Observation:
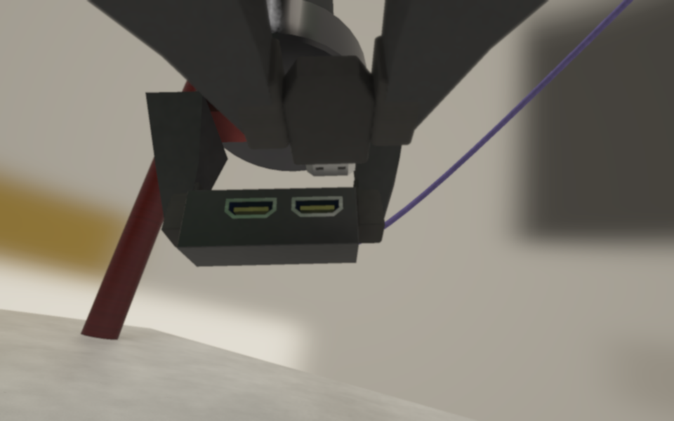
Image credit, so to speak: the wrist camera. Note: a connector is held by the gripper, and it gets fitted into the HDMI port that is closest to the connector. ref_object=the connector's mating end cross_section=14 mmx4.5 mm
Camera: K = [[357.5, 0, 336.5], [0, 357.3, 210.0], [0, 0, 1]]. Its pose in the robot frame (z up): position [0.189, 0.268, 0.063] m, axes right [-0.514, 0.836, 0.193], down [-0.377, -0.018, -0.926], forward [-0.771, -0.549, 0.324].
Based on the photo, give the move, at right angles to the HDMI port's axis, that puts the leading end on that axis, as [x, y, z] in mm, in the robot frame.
[2.5, -3.2, -4.1]
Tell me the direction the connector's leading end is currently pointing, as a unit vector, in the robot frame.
[-0.86, -0.49, -0.14]
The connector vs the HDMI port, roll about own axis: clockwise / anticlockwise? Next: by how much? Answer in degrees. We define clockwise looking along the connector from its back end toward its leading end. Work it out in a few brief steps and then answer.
Across its leading end, its midline runs from [306, 170] to [354, 169]
Matched to the HDMI port, that would run from [306, 170] to [354, 169]
So it's rolled about 0°
=> 0 degrees
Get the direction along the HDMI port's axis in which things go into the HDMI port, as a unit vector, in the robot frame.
[-0.86, -0.49, -0.14]
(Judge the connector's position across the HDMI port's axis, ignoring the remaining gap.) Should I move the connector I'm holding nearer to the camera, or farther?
I should move it nearer.
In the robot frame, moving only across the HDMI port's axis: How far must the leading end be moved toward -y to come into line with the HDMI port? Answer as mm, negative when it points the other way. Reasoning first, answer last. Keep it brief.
Move to the right ≈ -5.0 mm, along [-0.51, 0.82, 0.27]
Move further from the camera ≈ -3.0 mm, along [0.02, -0.30, 0.95]
y: -5.0 × 0.82 + -3.0 × -0.3 = -3.2 mm
=> +3.2
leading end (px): [330, 170]
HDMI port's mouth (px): [317, 206]
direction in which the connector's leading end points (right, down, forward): [0.00, 0.46, 0.89]
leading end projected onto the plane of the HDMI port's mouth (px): [331, 197]
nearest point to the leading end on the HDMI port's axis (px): [314, 179]
